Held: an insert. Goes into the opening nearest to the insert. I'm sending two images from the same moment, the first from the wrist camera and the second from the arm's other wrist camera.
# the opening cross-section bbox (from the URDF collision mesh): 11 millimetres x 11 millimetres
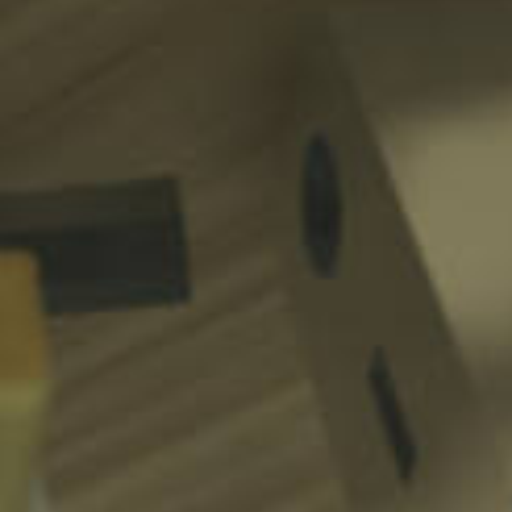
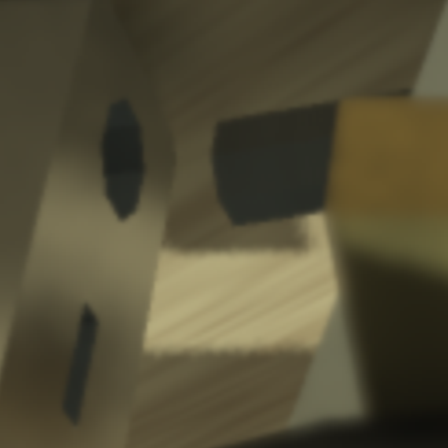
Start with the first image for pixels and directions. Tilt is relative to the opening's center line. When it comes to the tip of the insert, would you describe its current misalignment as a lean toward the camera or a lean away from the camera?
Toward
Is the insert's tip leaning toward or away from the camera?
It's leaning toward the camera.
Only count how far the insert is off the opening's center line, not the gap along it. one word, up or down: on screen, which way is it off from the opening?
down
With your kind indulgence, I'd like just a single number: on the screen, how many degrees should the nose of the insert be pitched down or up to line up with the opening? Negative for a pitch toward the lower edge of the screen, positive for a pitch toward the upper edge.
-4°
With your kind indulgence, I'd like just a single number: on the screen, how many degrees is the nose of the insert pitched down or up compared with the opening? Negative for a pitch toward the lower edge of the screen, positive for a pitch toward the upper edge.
+4°
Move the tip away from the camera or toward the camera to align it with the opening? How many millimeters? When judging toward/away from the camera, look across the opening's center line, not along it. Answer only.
away, 1.4 mm
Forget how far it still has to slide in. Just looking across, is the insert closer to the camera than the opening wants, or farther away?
closer
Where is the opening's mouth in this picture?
[320, 205]
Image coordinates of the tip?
[182, 237]
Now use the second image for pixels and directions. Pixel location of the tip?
[232, 171]
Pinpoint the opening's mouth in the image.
[123, 159]
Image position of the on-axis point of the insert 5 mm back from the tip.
[284, 163]
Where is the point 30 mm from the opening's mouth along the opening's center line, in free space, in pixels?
[440, 141]
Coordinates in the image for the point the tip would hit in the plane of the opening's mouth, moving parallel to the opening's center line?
[117, 177]
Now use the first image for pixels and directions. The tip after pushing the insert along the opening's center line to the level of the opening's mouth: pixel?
[326, 232]
